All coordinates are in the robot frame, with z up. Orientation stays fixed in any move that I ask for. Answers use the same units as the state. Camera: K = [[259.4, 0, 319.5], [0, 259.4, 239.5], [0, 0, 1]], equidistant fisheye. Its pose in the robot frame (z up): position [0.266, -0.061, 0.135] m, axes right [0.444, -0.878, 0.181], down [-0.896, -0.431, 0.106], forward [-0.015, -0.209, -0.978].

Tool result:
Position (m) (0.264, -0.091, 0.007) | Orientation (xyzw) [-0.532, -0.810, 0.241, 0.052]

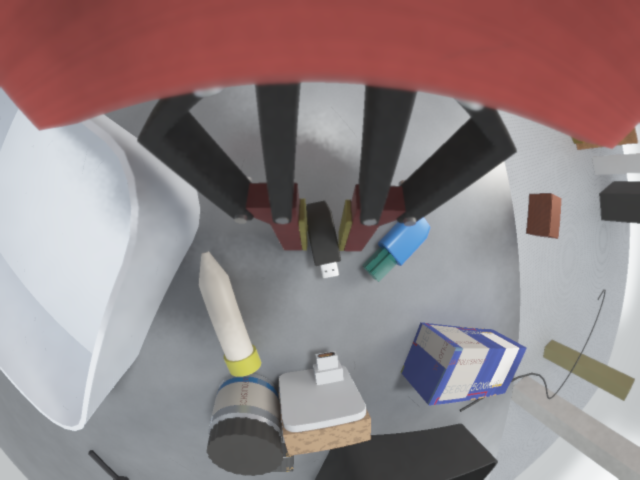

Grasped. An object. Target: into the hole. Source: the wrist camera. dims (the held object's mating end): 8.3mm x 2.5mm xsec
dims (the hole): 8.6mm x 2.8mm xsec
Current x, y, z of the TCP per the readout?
(0.264, -0.091, 0.007)
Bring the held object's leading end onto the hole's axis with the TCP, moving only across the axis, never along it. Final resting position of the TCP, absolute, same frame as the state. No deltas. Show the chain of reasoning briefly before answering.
Now at (0.264, -0.091, 0.007)
Move by (-0.003, 0.005, 0.002)
x: 0.264 - 0.003 = 0.261
y: -0.091 + 0.005 = -0.086
z: 0.007 + 0.002 = 0.009
Final answer: (0.261, -0.086, 0.009)
